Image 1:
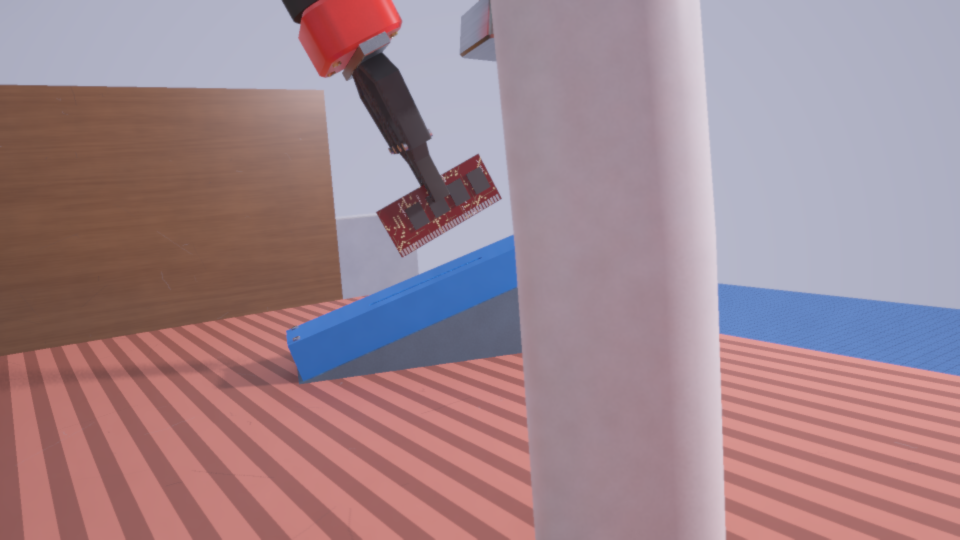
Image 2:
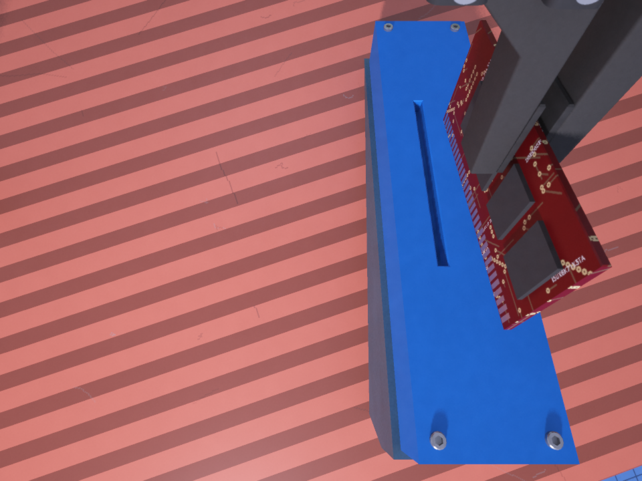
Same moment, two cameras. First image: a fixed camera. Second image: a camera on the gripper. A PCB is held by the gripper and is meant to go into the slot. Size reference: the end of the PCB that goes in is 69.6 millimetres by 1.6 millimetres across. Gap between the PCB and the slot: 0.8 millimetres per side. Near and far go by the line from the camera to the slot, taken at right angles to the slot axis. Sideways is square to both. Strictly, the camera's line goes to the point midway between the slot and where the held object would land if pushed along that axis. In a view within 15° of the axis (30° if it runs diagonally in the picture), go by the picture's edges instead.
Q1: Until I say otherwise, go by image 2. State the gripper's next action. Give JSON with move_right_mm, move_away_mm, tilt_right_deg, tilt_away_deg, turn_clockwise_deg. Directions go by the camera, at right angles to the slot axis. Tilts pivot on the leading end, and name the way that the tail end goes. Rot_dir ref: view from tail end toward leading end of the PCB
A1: {"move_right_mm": -15.5, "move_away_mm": 20.9, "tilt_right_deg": 5, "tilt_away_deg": -7, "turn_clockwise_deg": 0}
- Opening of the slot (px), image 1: (426, 280)
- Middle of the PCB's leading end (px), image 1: (452, 227)
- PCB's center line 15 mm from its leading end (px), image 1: (440, 205)
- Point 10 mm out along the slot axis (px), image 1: (420, 265)
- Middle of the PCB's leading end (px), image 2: (470, 204)
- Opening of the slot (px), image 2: (429, 173)
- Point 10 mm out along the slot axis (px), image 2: (438, 156)
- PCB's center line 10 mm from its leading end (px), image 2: (485, 179)
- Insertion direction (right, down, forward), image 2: [0.00, 0.40, 0.92]
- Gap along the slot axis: 2.29 cm
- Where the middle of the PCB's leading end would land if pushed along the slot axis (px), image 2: (442, 238)
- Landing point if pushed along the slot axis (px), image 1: (466, 263)
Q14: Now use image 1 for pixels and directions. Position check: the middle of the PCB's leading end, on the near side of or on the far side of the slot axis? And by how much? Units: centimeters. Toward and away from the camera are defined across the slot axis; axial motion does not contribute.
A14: Far side, 0.56 cm
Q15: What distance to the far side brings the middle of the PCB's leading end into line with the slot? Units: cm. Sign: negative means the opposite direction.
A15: -0.56
